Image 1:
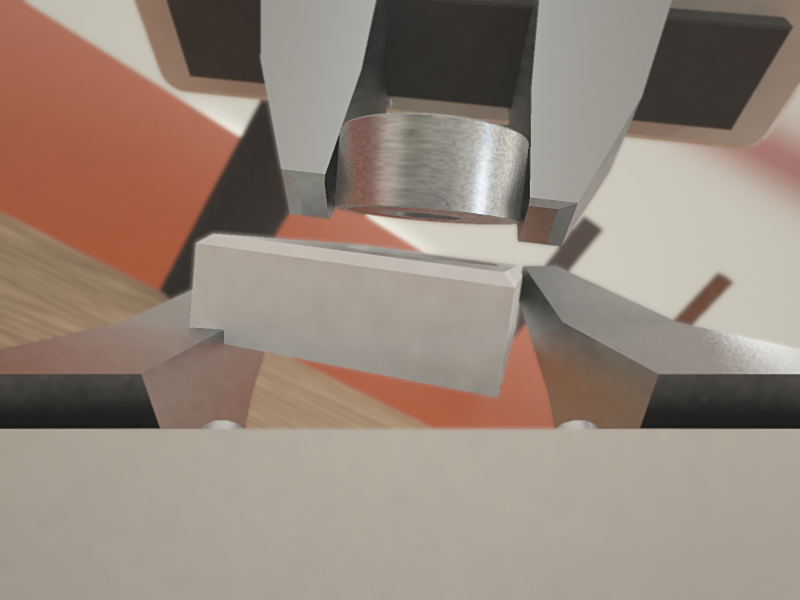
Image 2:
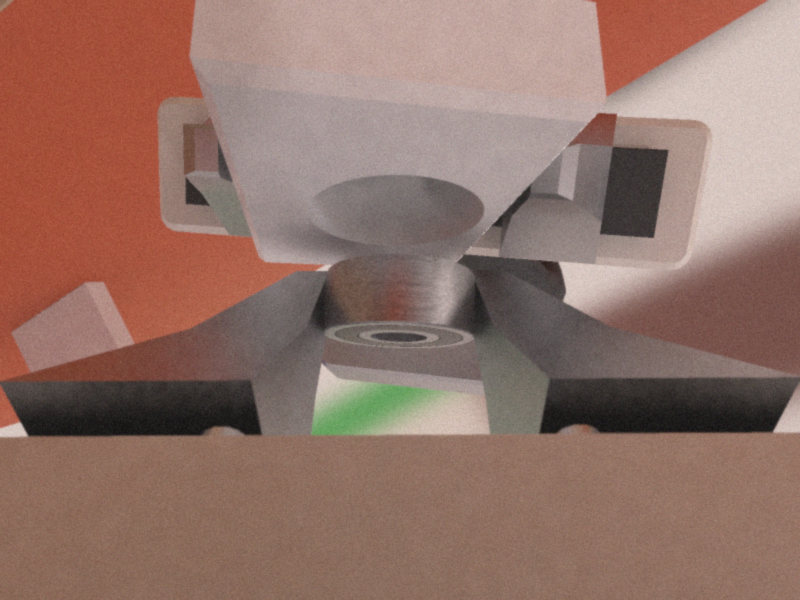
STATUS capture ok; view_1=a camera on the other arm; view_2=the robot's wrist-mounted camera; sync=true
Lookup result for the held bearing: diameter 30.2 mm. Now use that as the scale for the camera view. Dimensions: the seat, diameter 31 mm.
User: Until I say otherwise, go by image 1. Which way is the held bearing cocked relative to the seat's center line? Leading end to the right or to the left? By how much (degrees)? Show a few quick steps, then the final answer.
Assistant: Leading end at (426, 216)
10 mm back along its center line: (432, 154)
If it were straight, that would be at (434, 154)
The difference has a component of 2.2 px to the left
At about 6.15 px/mm, that's 2.2 / 6.15 = 0.4 mm
Its tail end leans asin(0.4 / 10) = 2° that way, so its leading end points to the right
So: right, 2 deg

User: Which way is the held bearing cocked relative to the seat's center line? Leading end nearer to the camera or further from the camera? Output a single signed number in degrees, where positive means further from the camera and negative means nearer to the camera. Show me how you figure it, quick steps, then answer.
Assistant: If it were straight, the held bearing would be seen about 93° from end-on
It's seen about 94° from end-on
Its tail end leans 94 - 93 = 1° further from the camera, so its leading end points nearer to the camera
So: -1

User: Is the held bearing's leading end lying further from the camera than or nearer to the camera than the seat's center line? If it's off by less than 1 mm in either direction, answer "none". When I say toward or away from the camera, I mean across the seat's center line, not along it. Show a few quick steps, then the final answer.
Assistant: Image 1: leading end at (426, 216), seat at (421, 255)
Image 2: leading end at (400, 278), seat at (396, 216)
Let g be the gap along the axis, d the offset away from image 1's camera, and s the offset to the right in image 1
s ≈ 0.0 mm
In image 1 it looks 6.5 mm out along the axis: 1.0 g + 0.03 d = 6.5
In image 2 it looks 12.6 mm out along the axis: 0.92 g - 0.39 d - 0.02 s = 12.6
Solving: g = 7.0 mm, d = -15.9 mm
So: nearer
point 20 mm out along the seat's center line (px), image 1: (434, 152)
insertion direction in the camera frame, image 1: [-0.12, 0.99, 0.12]
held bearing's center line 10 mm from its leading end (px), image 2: (399, 325)
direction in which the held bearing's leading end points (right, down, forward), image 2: [0.03, -0.97, 0.24]
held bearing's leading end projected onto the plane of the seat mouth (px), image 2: (400, 246)
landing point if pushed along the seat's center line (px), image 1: (421, 257)
